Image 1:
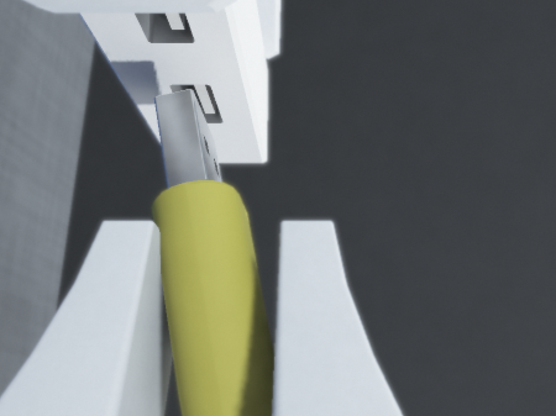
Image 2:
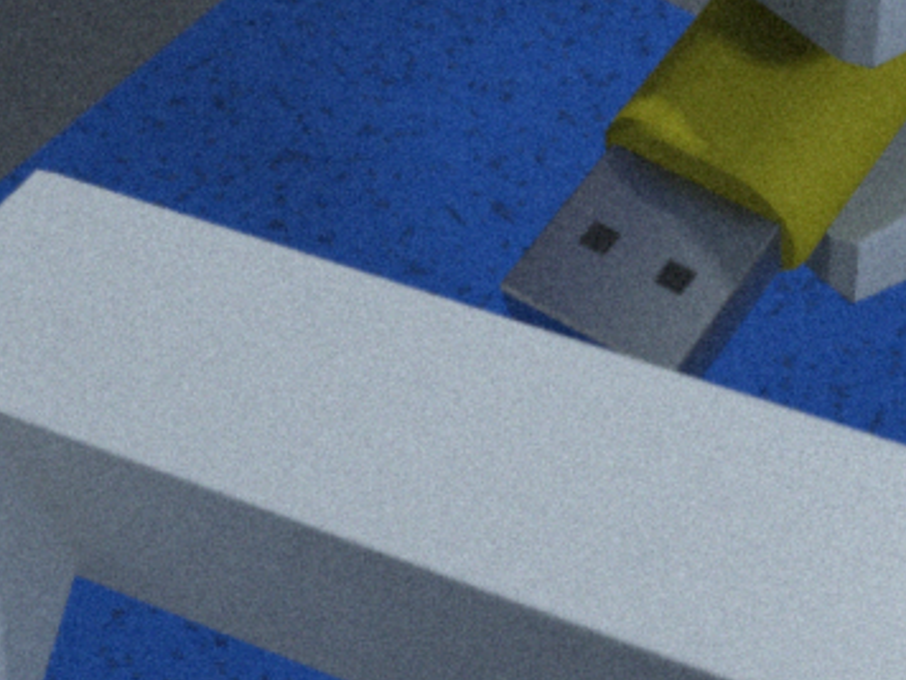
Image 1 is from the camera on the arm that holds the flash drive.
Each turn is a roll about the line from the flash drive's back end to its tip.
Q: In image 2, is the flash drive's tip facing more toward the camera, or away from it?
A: Toward
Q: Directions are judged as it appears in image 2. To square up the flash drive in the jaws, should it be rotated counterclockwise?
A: Yes
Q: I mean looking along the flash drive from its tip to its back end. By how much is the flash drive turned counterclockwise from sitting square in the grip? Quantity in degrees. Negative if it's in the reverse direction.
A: -4
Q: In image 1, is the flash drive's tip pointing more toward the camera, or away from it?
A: Away
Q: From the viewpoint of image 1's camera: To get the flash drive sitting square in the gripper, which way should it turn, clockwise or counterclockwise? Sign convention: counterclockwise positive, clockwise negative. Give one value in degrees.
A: -4
